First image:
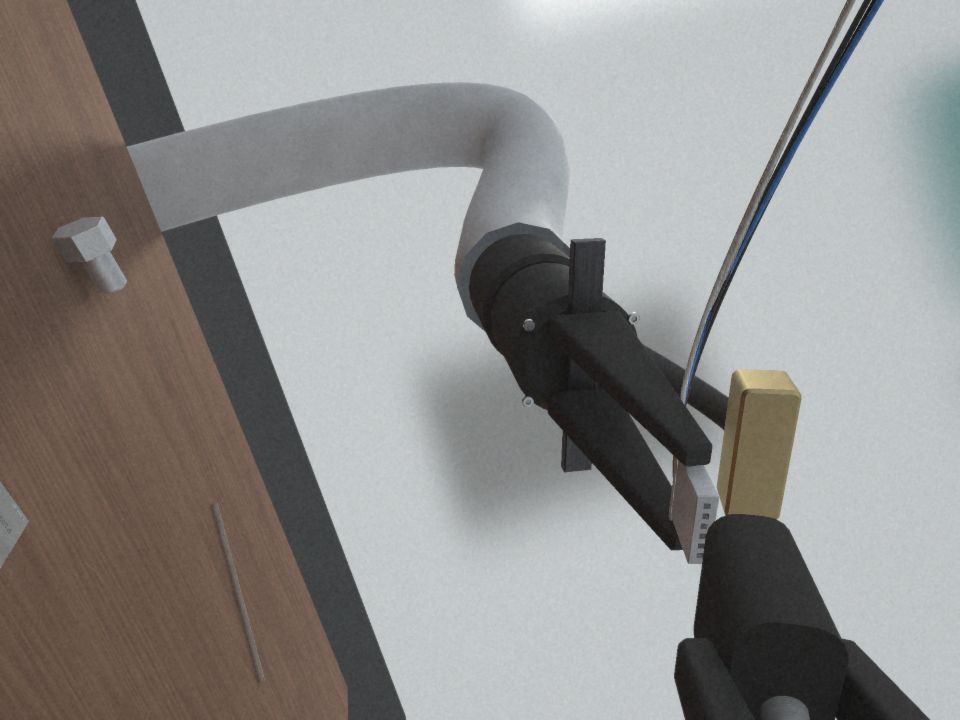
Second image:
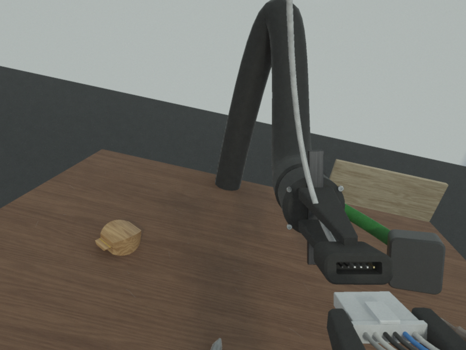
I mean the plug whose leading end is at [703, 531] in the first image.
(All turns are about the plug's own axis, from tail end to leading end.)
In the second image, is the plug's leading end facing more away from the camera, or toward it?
away
